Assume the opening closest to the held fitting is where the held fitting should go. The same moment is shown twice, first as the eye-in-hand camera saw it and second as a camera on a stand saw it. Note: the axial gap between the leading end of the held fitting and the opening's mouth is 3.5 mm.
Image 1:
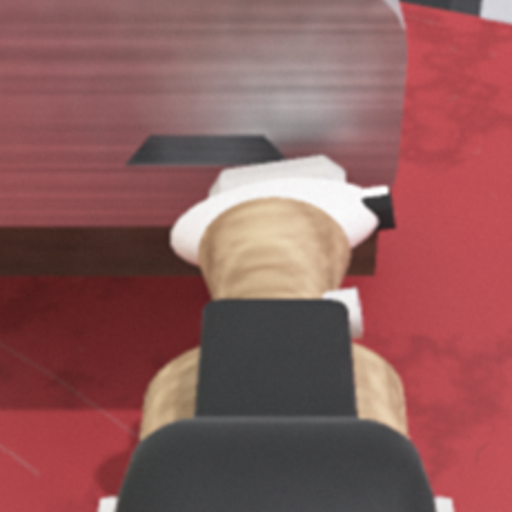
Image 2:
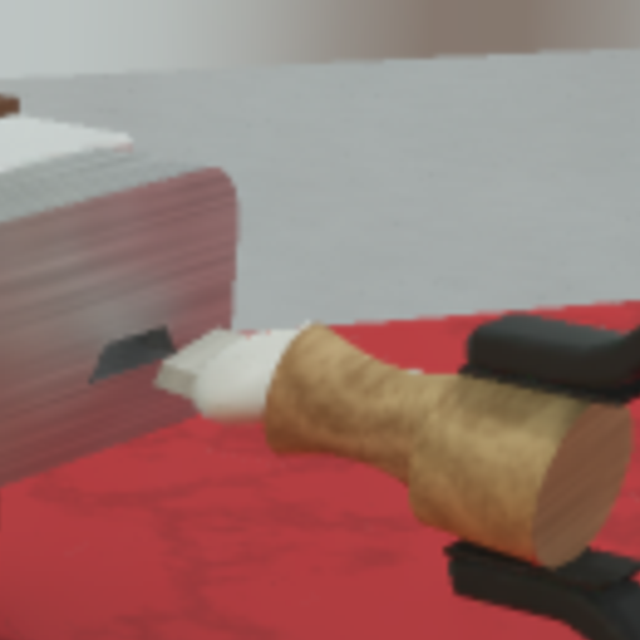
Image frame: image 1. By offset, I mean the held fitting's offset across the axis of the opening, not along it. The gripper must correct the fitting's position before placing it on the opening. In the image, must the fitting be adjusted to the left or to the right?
To the left
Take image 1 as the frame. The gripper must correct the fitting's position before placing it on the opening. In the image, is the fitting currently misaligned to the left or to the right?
To the right
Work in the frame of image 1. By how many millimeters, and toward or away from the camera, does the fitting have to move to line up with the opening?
1 mm toward the camera.
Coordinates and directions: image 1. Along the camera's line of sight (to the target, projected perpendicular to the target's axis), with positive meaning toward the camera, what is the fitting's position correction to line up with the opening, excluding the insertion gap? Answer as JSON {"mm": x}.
{"mm": 1}
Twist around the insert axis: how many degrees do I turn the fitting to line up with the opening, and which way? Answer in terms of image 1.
10.4°, clockwise
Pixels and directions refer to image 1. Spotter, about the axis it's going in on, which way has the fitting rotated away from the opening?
Counterclockwise
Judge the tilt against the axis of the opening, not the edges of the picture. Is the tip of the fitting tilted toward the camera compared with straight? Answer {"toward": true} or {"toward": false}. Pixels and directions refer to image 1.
{"toward": true}
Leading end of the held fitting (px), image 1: (274, 170)
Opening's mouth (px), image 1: (207, 150)
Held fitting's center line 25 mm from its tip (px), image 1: (273, 286)
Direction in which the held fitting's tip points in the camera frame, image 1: [0.00, -0.70, 0.71]
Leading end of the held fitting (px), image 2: (189, 353)
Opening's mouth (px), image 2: (134, 352)
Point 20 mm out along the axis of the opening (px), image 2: (253, 377)
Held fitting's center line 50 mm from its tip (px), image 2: (492, 452)
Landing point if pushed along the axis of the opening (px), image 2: (169, 348)
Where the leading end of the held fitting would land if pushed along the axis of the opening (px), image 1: (275, 157)
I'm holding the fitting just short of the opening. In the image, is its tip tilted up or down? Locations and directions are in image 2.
Up
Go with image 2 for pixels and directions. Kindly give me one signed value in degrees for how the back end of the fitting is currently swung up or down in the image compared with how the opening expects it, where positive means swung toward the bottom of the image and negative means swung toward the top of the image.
+5.4°
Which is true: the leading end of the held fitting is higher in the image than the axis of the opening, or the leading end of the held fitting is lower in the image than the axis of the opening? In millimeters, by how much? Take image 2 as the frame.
Higher, 2 mm
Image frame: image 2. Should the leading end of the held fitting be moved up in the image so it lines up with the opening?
No
